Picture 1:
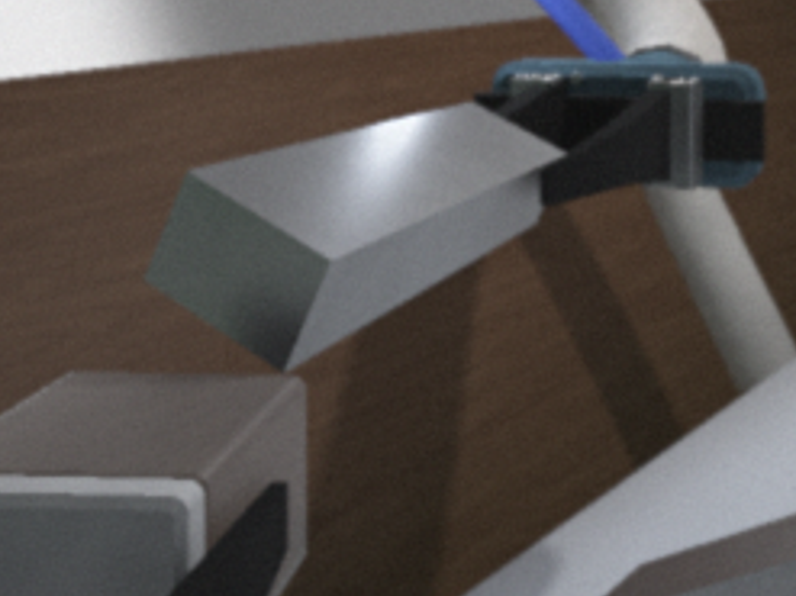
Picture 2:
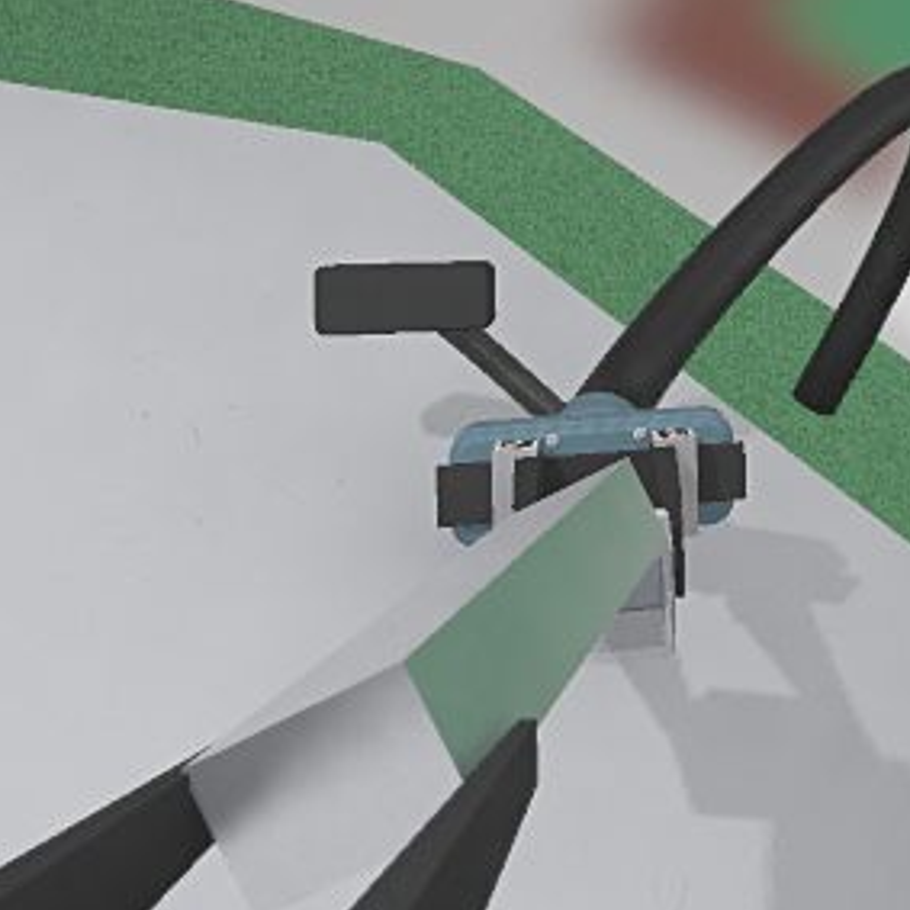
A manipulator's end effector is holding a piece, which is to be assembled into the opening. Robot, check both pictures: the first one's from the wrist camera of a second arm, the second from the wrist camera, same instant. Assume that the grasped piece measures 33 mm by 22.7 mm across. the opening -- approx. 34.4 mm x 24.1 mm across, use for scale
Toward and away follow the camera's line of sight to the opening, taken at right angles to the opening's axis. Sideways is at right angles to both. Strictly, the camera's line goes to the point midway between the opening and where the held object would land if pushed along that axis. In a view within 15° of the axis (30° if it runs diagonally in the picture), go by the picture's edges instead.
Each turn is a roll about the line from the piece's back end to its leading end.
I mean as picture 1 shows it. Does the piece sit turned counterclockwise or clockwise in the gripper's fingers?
clockwise

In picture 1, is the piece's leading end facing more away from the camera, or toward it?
toward

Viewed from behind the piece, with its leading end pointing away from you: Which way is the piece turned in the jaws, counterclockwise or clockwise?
counterclockwise
